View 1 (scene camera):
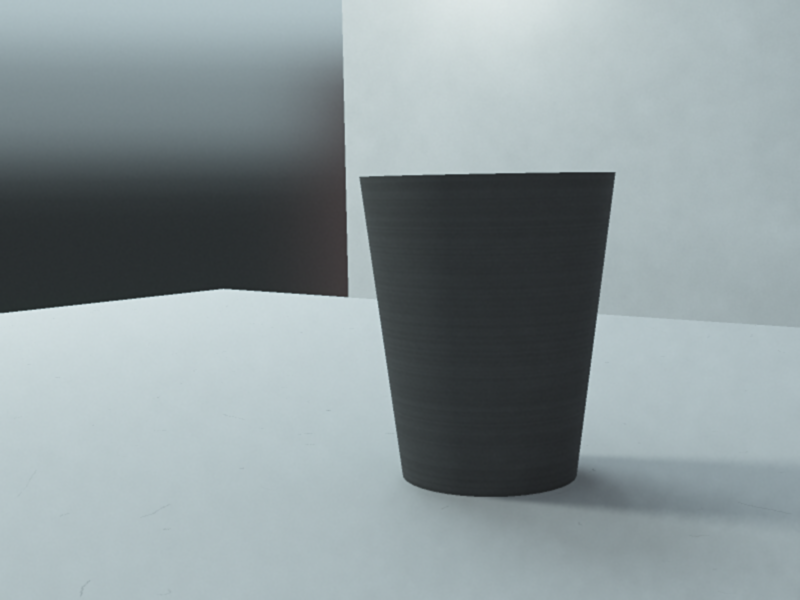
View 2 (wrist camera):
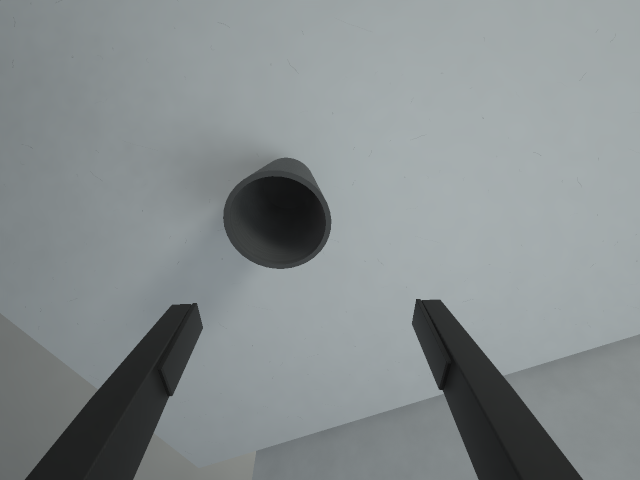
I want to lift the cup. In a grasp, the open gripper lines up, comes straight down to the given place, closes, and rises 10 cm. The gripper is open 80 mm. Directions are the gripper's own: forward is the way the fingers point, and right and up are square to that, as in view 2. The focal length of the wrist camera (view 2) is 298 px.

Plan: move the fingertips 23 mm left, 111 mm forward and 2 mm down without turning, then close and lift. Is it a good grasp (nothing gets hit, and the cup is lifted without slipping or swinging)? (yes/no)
yes

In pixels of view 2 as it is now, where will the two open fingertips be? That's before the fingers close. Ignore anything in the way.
(220, 210) and (334, 208)

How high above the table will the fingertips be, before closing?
60 mm

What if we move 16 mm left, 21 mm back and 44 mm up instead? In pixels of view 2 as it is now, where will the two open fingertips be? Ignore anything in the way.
(69, 234) and (399, 230)

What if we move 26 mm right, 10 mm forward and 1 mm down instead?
(274, 299) and (470, 295)
